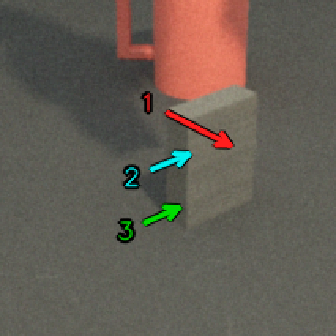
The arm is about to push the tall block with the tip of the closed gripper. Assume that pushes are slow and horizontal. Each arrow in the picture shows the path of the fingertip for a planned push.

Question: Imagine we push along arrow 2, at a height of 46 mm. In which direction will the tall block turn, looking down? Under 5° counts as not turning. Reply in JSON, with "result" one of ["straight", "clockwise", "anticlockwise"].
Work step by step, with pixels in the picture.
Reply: The push goes from (152, 169) to (188, 154).
In the picture, it goes mostly right.
The center of mass is at (211, 156). Projected to the push's height, it's at (211, 140).
The push's line passes through the center of mass.
Pushing right, through the center of mass, slides it with almost no turn.
Answer: {"result": "straight"}
